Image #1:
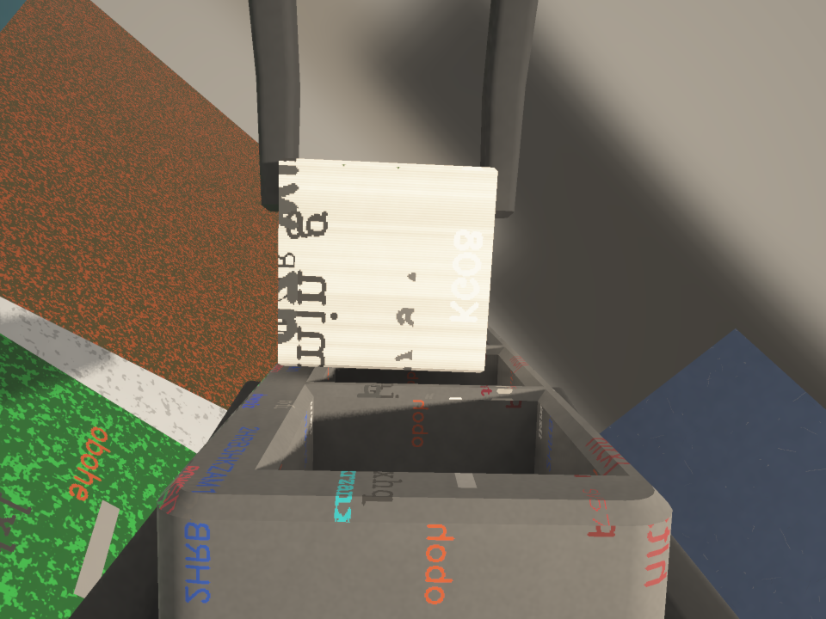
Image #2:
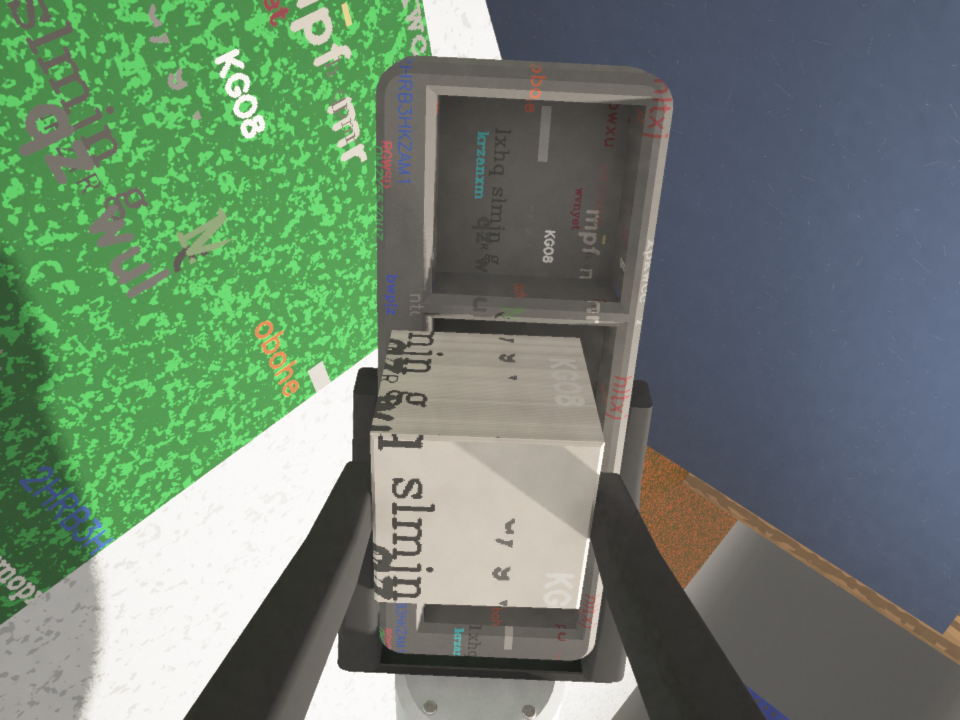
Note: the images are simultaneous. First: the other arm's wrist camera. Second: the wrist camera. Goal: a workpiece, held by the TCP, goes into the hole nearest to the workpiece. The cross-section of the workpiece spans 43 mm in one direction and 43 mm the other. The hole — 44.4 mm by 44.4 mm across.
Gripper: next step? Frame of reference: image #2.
Swing the workpiece's back end 4.7° toward the camera, pivoting on its leading end. Shift the workpiece 0.90 cm right and 0.15 cm away from the camera. Then guide it straight in.
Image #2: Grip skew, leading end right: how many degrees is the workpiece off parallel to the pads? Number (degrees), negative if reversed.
-0.9
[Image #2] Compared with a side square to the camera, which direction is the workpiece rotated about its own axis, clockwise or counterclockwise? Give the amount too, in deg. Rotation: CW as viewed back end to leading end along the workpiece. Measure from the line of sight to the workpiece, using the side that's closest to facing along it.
Clockwise, 3.1°
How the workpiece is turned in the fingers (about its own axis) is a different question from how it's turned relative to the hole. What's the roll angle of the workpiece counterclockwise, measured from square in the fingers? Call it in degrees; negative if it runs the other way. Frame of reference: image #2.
0.0
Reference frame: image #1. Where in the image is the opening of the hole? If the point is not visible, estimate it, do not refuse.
(420, 361)
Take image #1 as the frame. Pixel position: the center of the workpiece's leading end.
(383, 344)
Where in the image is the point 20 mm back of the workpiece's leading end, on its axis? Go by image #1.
(386, 261)
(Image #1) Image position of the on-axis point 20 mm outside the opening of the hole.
(423, 278)
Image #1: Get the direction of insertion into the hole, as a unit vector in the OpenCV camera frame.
[-0.03, 0.99, 0.11]
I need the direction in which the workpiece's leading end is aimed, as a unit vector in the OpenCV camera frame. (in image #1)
[-0.04, 0.98, 0.19]
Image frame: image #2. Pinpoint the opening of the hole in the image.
(518, 408)
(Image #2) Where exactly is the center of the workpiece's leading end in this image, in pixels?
(481, 410)
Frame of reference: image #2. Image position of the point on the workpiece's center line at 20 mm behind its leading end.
(481, 460)
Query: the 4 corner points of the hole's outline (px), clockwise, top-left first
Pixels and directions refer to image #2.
(430, 320), (618, 329), (597, 487), (426, 479)
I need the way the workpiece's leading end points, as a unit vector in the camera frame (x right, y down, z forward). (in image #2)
[0.00, -0.49, 0.87]
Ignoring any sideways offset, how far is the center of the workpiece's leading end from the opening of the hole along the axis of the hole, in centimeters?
0.37 cm
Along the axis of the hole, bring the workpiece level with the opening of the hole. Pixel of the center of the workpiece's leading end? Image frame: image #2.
(481, 403)
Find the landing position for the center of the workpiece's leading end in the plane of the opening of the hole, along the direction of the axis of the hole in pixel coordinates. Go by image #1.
(382, 360)
